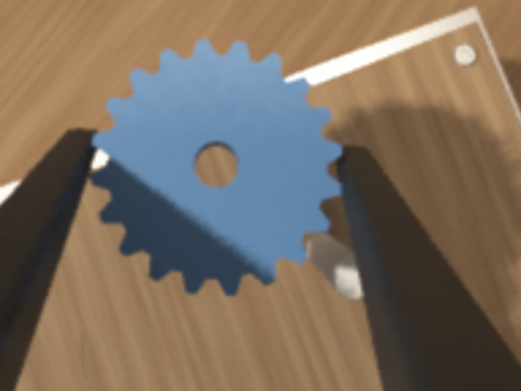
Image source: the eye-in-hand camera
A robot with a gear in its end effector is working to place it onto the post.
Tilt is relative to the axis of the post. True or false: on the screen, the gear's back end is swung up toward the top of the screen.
True
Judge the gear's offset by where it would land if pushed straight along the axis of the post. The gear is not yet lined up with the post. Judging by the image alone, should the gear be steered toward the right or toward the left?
Toward the right
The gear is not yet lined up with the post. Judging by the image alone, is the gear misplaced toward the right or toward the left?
Toward the left
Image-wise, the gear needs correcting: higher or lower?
Lower
